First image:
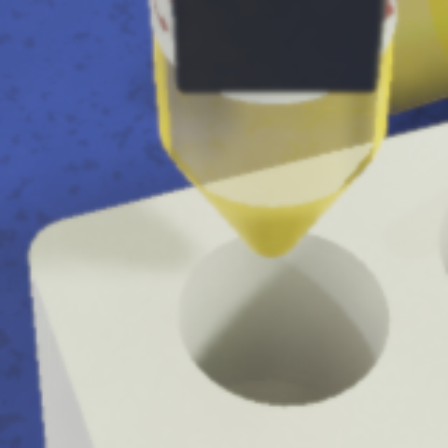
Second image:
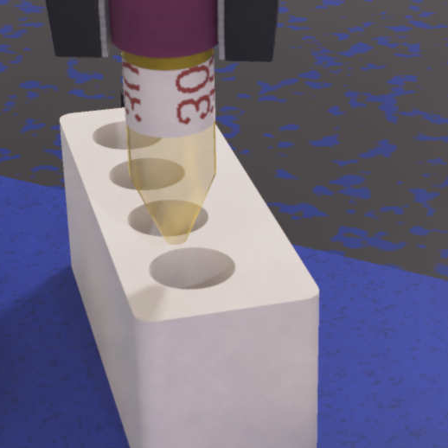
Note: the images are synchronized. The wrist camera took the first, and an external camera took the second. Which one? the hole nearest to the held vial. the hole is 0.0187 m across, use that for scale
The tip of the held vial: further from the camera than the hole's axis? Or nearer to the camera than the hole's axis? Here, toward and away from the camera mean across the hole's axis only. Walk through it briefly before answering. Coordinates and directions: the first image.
The first image: leading end at [271, 236], hole at [283, 315]
The second image: leading end at [175, 239], hole at [192, 267]
Let g be the gap along the axis, d the offset away from the first image's camera, and s the offset to the right in the first image
s ≈ -1.7 mm
In the first image it looks 6.7 mm out along the axis: 0.56 g + 0.83 d + 0.01 s = 6.7
In the second image it looks 6.1 mm out along the axis: 0.87 g + 0.1 d + 0.47 s = 6.1
Solving: g = 7.6 mm, d = 3.0 mm
Final answer: Further
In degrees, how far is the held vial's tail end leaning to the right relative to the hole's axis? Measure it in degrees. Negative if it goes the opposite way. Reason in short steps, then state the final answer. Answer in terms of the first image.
Leading end at [271, 236]
10 mm back along its center line: [271, 163]
If it were straight, that would be at [277, 163]
The difference has a component of 5.2 px to the left
At about 12.3 px/mm, that's 5.2 / 12.3 = 0.4 mm
Its tail end leans asin(0.4 / 10) = 2° that way, so its leading end points to the right
Final answer: -2
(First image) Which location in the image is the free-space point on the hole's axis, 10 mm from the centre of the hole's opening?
[290, 249]
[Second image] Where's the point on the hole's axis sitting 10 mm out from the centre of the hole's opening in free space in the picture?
[190, 226]
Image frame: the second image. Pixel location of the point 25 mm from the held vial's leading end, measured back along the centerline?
[171, 133]
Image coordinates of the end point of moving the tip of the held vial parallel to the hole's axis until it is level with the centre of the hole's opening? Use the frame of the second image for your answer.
[177, 270]
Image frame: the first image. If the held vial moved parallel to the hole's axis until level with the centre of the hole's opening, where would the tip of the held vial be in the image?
[266, 286]
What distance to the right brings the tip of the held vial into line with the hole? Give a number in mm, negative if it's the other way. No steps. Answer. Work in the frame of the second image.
3.2
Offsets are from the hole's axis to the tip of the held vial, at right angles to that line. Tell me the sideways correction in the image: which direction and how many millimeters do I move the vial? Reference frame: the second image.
Right, 3.2 mm
